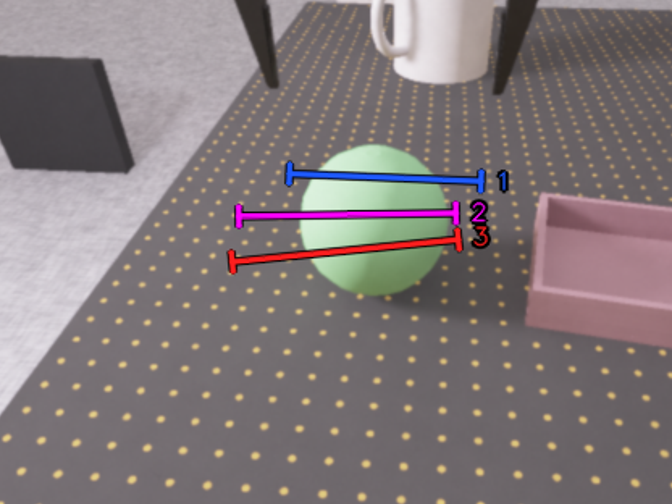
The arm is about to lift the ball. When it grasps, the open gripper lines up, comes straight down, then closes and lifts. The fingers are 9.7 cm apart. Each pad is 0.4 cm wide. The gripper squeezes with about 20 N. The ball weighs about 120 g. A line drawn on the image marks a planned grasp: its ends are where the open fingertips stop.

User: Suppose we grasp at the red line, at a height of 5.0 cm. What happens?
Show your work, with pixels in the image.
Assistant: Open fingertips: [232, 261] and [458, 239]
Way in: clear.
Between the pads: nothing. They close 0.7 cm to the side of it.
Answer: The fingers miss it, and close on air.
